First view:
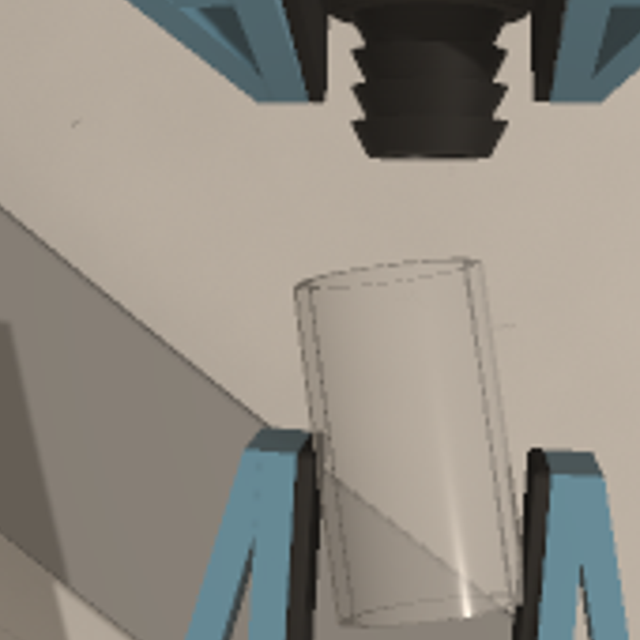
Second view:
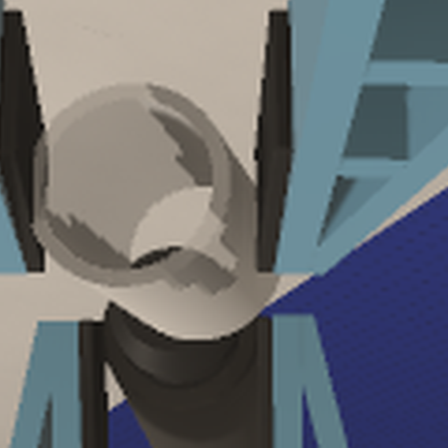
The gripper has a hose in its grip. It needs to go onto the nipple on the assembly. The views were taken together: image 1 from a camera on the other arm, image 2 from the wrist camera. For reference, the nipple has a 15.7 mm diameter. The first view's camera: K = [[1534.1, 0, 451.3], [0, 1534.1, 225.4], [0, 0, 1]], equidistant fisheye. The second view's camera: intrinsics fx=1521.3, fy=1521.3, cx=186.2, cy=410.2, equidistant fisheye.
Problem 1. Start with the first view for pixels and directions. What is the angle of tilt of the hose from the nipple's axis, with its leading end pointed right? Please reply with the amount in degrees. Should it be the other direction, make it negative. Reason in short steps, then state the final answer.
Leading end at [387, 274]
30 mm back along its center line: [428, 573]
If it were straight, that would be at [388, 571]
The difference has a component of 39.1 px right
At about 10.01 px/mm, that's 39.1 / 10.01 = 3.9 mm
Its back end leans asin(3.9 / 30) = 7° that way, so its leading end points left
=> -7
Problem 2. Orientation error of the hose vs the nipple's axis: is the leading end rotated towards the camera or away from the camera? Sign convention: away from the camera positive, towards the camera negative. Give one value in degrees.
6
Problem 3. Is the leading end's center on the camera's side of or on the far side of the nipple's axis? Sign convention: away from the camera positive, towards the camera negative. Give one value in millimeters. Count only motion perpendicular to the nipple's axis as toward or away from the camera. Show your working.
The first view: leading end at [387, 274], nipple at [429, 156]
The second view: leading end at [199, 256], nipple at [171, 300]
Let g be the gap along the axis, d the offset away from the first view's camera, and s the offset to the right in the first view
s ≈ -4.1 mm
In the first view it looks 11.7 mm out along the axis: 1.0 g + 0.07 d = 11.7
In the second view it looks 3.8 mm out along the axis: 0.28 g + 0.91 d + 0.3 s = 3.8
Solving: g = 11.6 mm, d = 2.0 mm
=> 2.0
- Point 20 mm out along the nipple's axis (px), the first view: [429, 359]
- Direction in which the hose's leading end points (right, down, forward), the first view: [-0.13, -0.98, 0.13]
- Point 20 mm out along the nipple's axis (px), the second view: [155, 250]
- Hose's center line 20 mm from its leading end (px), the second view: [159, 216]
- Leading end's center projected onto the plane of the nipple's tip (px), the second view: [206, 285]
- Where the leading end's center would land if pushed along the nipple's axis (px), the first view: [387, 158]
